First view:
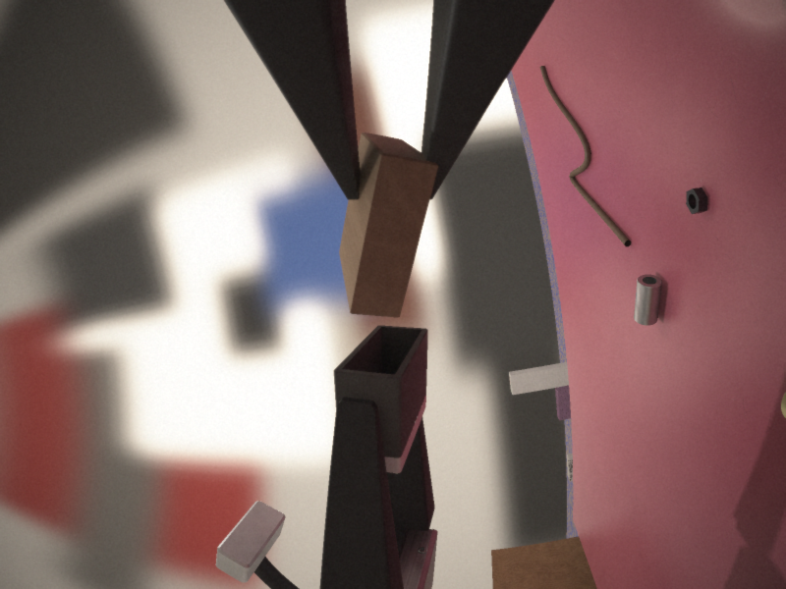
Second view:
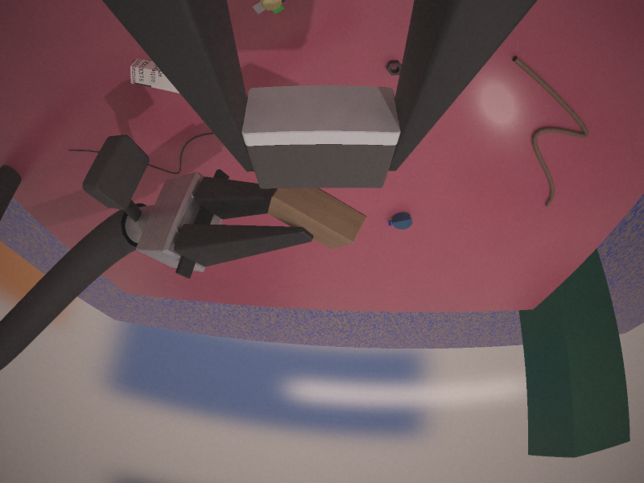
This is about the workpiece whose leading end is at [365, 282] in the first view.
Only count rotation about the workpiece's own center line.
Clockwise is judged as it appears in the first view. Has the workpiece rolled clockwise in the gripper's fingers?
no

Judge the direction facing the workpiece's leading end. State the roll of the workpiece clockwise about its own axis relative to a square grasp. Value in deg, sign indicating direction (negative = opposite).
11

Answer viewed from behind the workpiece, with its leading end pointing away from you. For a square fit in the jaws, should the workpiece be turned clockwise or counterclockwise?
clockwise

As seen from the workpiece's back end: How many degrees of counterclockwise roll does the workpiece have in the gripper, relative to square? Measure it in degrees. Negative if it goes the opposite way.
11
